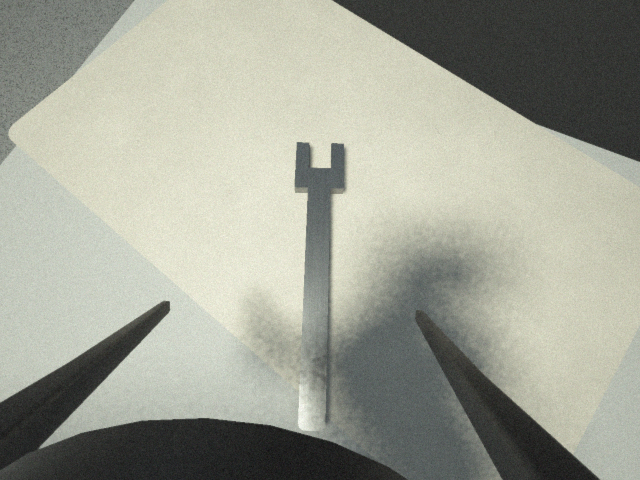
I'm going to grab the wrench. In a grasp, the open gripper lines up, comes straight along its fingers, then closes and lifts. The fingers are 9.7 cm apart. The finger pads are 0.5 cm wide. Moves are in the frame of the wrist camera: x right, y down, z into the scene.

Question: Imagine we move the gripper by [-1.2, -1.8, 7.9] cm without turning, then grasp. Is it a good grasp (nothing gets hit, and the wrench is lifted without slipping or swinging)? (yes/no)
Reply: yes

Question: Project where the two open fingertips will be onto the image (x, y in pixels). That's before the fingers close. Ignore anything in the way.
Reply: [203, 253] and [361, 258]

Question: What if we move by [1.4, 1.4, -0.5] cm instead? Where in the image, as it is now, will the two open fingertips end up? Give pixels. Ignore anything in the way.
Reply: [201, 344] and [455, 354]

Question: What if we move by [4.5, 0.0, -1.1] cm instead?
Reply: [282, 311] and [548, 320]
